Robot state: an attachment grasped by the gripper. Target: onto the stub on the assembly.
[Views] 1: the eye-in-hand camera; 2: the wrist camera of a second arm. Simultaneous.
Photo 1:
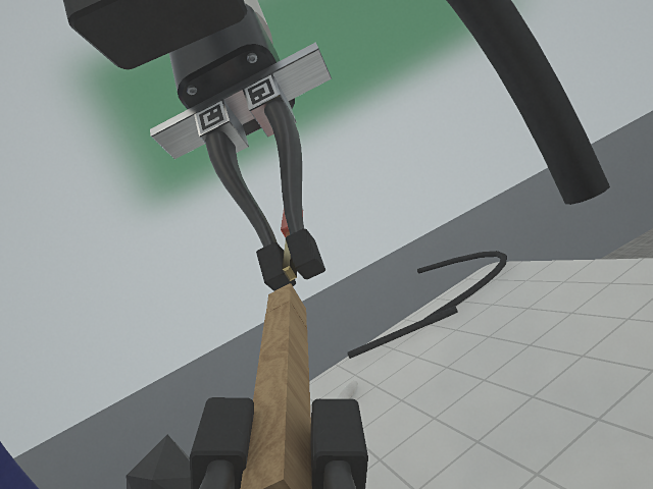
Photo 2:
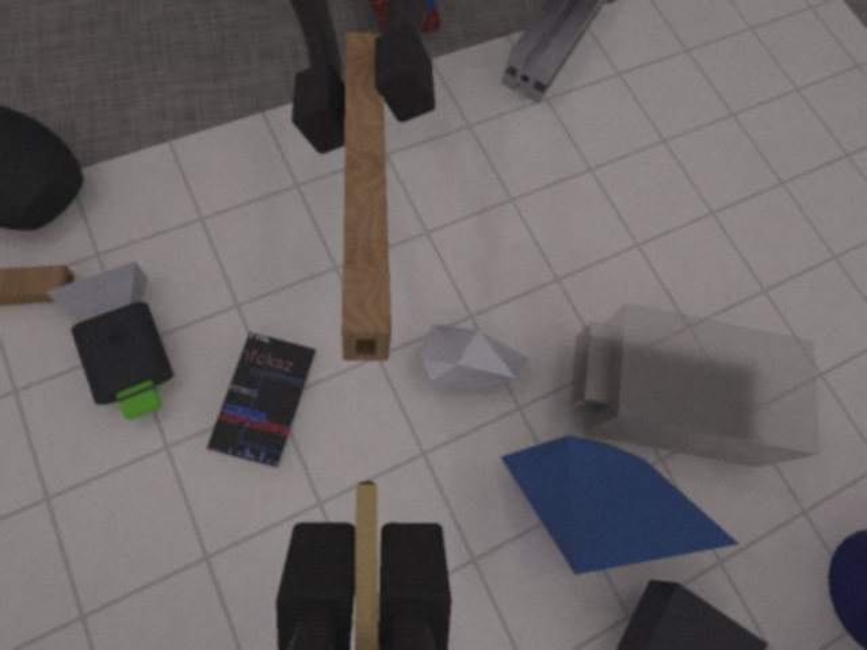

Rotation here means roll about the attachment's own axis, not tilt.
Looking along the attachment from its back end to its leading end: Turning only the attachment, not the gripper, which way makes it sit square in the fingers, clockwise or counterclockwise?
clockwise
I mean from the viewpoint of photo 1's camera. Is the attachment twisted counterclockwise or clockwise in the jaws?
counterclockwise
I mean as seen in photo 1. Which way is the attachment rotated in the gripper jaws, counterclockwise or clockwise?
counterclockwise
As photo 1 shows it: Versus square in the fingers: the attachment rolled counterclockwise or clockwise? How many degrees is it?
30.7° counterclockwise
